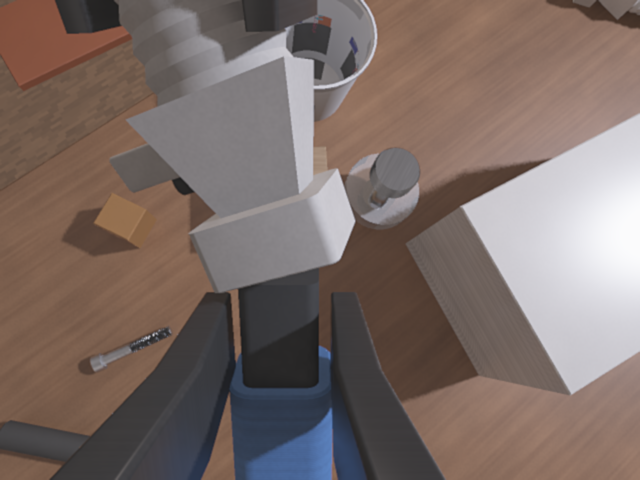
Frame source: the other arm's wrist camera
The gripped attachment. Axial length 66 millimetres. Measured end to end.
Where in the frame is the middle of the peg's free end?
(280, 270)

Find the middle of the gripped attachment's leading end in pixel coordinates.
(290, 254)

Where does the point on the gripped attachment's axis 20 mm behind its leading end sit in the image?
(253, 157)

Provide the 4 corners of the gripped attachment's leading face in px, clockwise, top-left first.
(254, 248), (356, 220), (339, 262), (211, 296)

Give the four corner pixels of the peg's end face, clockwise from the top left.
(247, 257), (319, 257), (318, 285), (235, 285)

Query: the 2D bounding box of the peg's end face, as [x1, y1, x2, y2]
[235, 257, 319, 285]

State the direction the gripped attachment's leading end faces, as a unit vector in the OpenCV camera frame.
[0.33, 0.91, 0.26]

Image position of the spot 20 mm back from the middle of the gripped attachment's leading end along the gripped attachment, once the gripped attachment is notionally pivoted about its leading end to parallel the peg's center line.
(288, 151)

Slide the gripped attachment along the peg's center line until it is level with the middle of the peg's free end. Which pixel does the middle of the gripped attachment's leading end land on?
(290, 276)

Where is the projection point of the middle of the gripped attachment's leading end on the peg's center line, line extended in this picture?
(279, 249)

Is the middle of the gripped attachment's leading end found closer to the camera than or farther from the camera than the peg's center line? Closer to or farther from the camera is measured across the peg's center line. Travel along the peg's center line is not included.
Closer

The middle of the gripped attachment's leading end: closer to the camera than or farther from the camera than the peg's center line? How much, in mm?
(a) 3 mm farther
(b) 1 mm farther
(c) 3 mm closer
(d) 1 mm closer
c

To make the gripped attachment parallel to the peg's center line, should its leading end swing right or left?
Left

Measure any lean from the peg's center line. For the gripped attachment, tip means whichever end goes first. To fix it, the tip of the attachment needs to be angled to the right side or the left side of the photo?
It needs to be angled to the left side.

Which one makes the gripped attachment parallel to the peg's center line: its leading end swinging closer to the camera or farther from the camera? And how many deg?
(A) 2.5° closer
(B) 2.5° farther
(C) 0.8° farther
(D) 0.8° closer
B

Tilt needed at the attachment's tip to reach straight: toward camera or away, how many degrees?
Away, 2.5°

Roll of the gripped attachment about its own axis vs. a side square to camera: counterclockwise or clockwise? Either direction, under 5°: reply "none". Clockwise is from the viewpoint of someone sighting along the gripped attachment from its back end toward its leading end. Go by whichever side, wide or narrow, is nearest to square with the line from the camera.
Clockwise

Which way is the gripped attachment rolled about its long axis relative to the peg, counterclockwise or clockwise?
Clockwise

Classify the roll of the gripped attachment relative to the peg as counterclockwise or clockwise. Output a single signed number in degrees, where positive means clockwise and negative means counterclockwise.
11.1
